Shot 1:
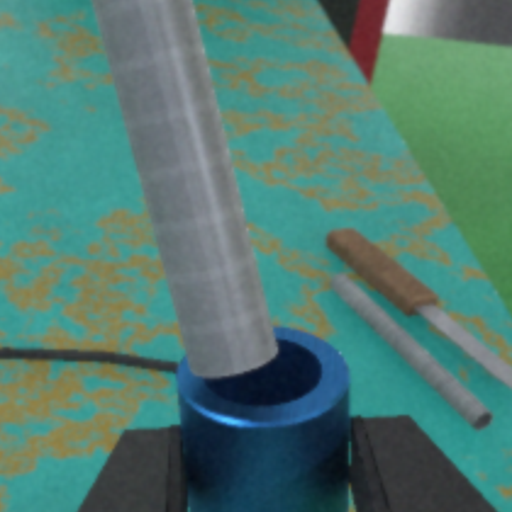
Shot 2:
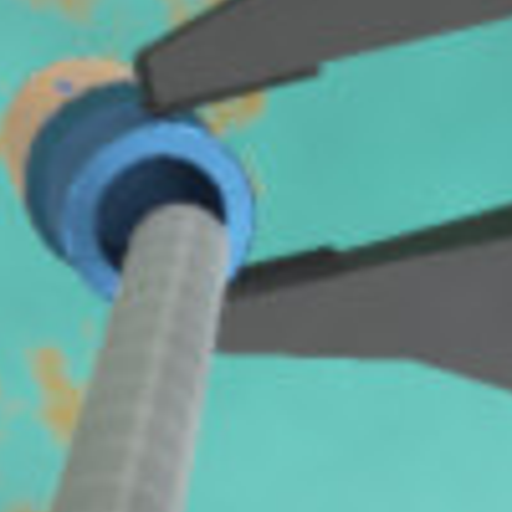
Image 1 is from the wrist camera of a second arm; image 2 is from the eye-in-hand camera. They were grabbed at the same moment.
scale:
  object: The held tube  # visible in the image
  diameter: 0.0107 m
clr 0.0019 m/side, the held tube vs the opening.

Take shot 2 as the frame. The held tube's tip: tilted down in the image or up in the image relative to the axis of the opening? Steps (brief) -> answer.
Tip at (179, 251)
50 mm back along its center line: (126, 471)
If it were straight, that would be at (264, 342)
The difference has a component of 138.4 px down in the image
At about 11.52 px/mm, that's 138.4 / 11.52 = 12.0 mm
Its rear end leans asin(12.0 / 50) = 14° that way, so its tip points up in the image
Answer: Up
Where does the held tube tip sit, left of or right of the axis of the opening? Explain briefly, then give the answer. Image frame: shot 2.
Tip at (179, 251), opening at (160, 221)
Gap along the axis ≈ 2.6 mm
Pushed straight in, it lands at (176, 248)
Its miss has a component of 18.2 px right
Scale that way ≈ 9.16 px/mm
Offset = 18.2 / 9.16 = 2.0 mm
Answer: Right
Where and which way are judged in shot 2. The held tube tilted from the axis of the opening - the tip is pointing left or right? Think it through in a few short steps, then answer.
Tip at (179, 251)
50 mm back along its center line: (126, 471)
If it were straight, that would be at (264, 342)
The difference has a component of 123.2 px left
At about 11.98 px/mm, that's 123.2 / 11.98 = 10.3 mm
Its rear end leans asin(10.3 / 50) = 12° that way, so its tip points right
Answer: Right
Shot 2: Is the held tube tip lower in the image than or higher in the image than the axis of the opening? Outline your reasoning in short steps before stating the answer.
Tip at (179, 251), opening at (160, 221)
Gap along the axis ≈ 2.6 mm
Pushed straight in, it lands at (176, 248)
Its miss has a component of 26.4 px down in the image
Scale that way ≈ 9.08 px/mm
Offset = 26.4 / 9.08 = 2.9 mm
Answer: Lower
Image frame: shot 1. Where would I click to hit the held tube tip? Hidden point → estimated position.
(233, 358)
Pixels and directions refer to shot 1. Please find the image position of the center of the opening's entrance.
(261, 369)
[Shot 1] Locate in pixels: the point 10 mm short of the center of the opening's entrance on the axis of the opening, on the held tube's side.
(258, 299)
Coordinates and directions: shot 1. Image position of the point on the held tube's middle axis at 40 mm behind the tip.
(148, 26)
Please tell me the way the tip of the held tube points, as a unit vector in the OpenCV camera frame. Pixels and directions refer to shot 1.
[0.25, 0.95, 0.18]
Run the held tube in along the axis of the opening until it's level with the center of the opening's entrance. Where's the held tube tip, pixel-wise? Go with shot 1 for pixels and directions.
(234, 376)
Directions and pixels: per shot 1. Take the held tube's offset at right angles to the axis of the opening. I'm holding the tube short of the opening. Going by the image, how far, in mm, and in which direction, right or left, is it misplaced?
3.3 mm, left
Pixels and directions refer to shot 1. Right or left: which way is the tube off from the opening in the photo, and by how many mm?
Left, 3.3 mm
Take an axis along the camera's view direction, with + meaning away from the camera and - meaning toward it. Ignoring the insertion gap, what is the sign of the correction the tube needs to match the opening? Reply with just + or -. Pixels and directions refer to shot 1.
+
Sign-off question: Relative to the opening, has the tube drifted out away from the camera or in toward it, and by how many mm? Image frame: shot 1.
In toward the camera, 1.3 mm
